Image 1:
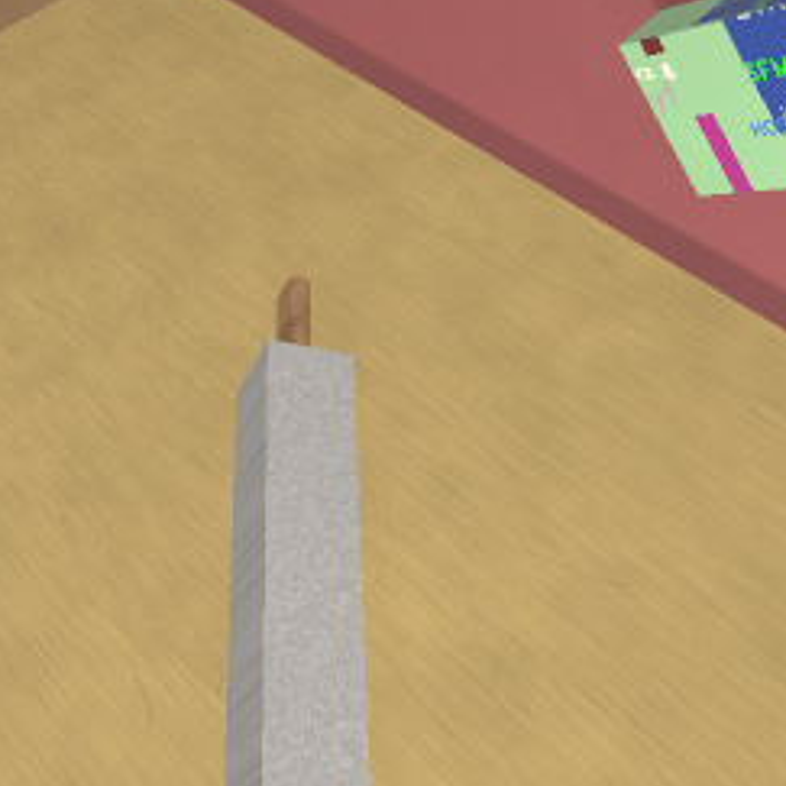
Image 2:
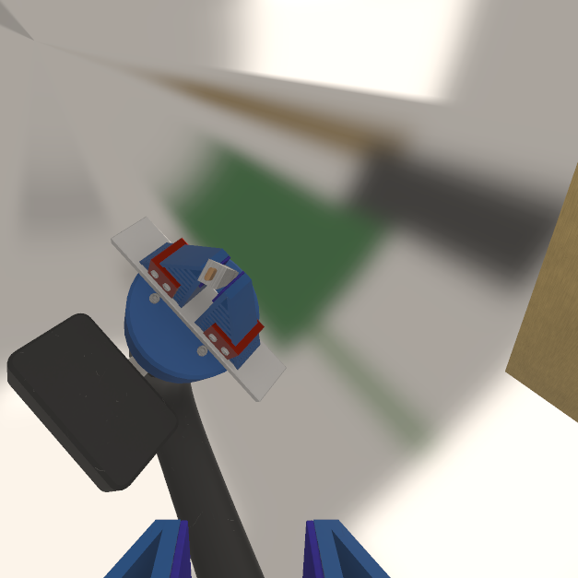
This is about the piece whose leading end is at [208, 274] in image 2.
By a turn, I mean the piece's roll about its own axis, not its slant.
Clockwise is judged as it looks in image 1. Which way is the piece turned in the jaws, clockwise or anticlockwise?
clockwise

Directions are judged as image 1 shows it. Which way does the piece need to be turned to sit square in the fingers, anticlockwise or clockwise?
anticlockwise
